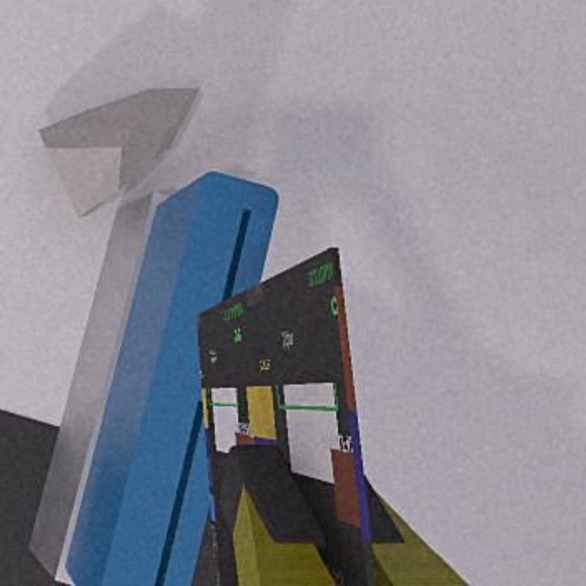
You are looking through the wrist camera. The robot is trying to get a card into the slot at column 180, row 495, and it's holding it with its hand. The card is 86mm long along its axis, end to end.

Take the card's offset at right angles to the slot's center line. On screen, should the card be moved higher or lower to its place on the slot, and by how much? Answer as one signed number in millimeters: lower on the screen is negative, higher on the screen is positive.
-20.8 mm

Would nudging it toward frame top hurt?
Yes

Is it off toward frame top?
Yes

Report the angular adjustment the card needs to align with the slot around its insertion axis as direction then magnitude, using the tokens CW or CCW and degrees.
CW 17.0

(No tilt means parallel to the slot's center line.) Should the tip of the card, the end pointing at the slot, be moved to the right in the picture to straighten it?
No

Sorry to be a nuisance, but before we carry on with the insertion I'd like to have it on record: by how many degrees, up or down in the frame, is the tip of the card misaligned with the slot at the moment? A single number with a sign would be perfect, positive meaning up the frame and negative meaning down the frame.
-2.5°

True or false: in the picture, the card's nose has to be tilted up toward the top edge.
True

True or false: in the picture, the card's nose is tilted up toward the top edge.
False

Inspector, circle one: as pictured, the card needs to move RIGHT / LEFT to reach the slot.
Right

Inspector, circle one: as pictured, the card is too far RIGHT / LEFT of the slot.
Left

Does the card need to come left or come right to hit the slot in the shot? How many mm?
Right, 17.2 mm
